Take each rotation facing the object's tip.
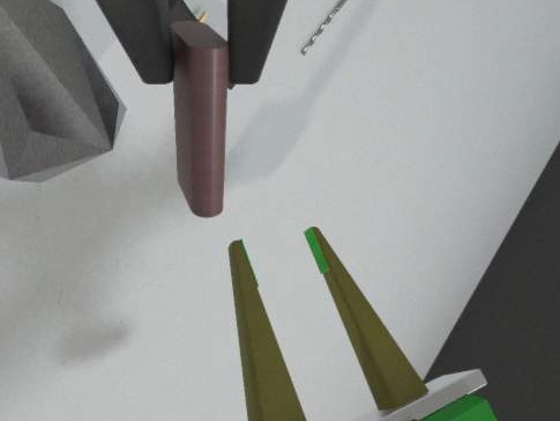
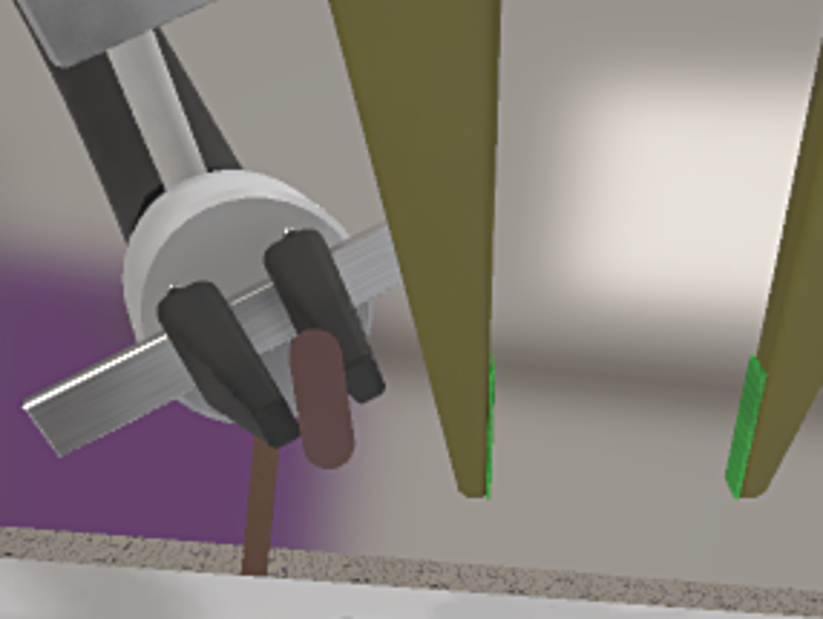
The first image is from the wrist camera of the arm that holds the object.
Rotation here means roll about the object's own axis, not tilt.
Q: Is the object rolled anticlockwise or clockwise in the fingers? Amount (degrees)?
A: 19° clockwise

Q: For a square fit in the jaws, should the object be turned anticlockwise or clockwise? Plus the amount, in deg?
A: 19° anticlockwise

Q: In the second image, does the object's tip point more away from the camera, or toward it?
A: toward
